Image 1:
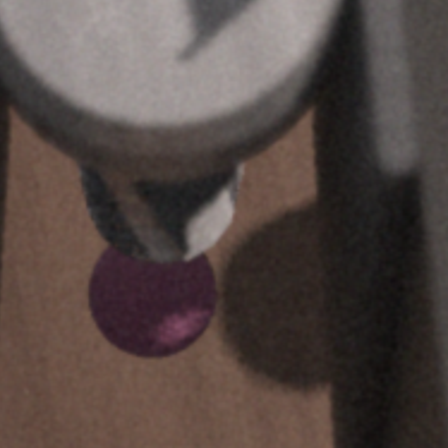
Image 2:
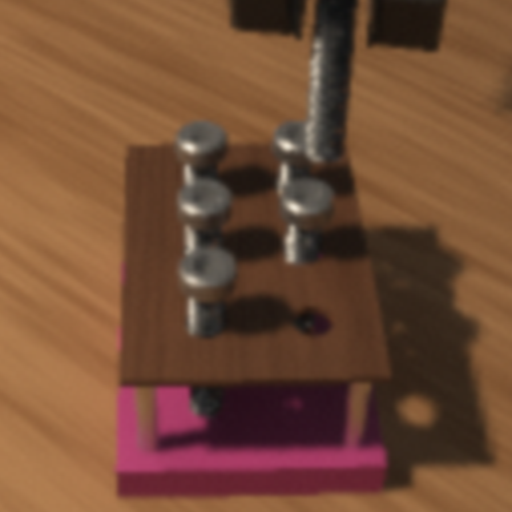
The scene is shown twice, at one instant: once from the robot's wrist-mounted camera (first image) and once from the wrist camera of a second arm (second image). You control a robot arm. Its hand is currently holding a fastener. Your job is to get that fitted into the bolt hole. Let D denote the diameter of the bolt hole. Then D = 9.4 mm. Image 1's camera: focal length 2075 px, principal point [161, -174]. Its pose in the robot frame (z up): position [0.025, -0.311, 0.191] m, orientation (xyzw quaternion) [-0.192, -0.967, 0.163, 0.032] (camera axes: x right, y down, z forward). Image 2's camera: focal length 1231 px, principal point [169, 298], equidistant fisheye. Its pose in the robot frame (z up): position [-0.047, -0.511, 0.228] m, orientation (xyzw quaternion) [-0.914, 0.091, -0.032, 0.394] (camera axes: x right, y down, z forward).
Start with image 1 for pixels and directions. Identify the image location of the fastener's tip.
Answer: [161, 187]
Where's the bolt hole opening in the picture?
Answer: [152, 291]
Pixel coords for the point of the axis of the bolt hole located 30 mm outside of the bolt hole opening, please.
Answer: [150, 233]
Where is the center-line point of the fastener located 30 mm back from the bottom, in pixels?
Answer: [161, 58]
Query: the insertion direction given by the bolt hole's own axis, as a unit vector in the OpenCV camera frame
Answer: [0.00, 0.33, 0.95]
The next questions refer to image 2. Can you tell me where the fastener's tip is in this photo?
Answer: [324, 152]
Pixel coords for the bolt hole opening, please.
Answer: [313, 321]
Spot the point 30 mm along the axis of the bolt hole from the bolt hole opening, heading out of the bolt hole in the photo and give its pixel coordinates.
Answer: [322, 216]
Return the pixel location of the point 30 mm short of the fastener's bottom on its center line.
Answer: [335, 20]
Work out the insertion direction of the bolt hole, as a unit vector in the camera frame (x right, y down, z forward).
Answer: [0.01, 0.73, 0.69]
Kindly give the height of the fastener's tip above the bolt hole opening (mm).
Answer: 46.4 mm
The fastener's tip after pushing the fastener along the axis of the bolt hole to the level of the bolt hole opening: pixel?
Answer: [310, 320]
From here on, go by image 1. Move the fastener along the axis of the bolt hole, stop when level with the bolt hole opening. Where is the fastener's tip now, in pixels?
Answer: [161, 291]
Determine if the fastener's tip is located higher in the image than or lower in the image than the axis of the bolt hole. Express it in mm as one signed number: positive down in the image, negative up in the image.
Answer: 0.0
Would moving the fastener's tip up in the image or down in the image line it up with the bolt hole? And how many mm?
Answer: 0.0 mm
